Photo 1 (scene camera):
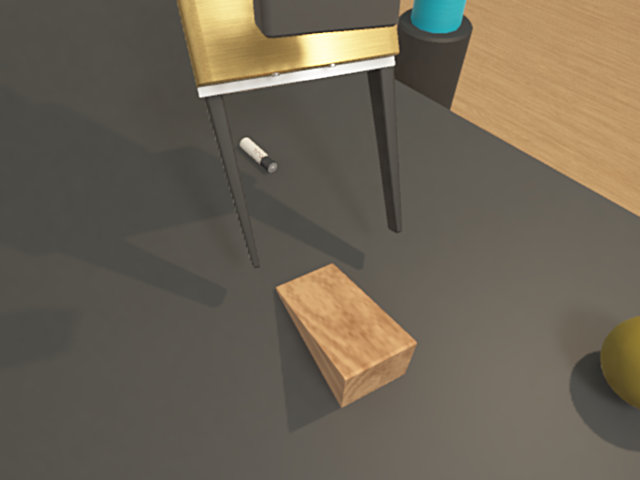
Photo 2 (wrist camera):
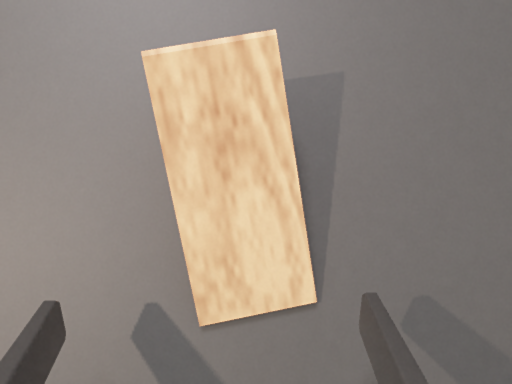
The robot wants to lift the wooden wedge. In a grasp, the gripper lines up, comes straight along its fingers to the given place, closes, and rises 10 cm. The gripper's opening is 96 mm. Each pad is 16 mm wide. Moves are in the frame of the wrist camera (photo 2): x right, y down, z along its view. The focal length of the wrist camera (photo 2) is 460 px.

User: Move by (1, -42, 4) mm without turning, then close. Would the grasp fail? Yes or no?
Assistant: Yes

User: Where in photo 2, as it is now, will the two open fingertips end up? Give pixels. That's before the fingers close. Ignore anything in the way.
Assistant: (70, 187) and (359, 182)

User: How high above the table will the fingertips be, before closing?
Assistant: 37 mm
